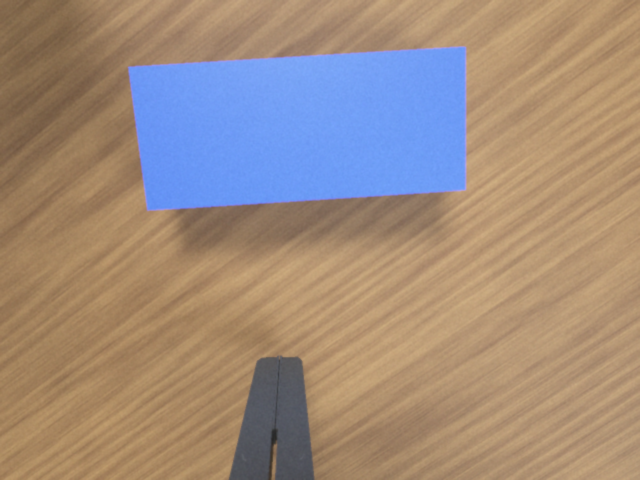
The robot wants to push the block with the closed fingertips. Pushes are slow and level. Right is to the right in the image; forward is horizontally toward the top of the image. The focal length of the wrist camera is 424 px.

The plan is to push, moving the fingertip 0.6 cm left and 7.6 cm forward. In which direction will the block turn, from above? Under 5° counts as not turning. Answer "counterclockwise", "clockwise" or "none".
clockwise
